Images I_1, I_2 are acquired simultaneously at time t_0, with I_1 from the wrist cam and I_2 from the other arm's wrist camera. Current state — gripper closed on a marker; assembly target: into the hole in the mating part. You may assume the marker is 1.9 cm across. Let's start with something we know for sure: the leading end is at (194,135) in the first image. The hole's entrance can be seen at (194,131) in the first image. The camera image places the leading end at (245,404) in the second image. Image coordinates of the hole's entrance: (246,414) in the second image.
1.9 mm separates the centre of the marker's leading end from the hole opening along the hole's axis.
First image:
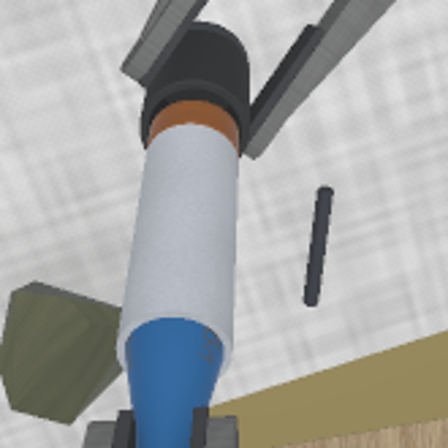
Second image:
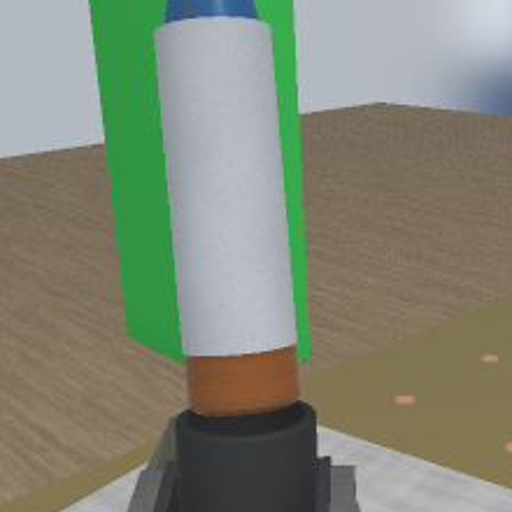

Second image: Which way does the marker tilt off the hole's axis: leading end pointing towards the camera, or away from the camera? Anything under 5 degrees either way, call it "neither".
Towards

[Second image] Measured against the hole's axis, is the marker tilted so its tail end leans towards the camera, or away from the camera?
Away

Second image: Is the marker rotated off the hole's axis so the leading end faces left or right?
Right
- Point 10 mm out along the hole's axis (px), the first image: (192,153)
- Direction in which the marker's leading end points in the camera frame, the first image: [-0.03, -0.62, 0.78]
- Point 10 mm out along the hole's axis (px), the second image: (243,357)
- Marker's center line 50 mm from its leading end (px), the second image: (219,104)
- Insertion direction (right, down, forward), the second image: [0.02, 0.99, 0.15]
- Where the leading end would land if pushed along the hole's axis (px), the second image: (245,415)
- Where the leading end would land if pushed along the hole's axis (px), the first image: (195,131)
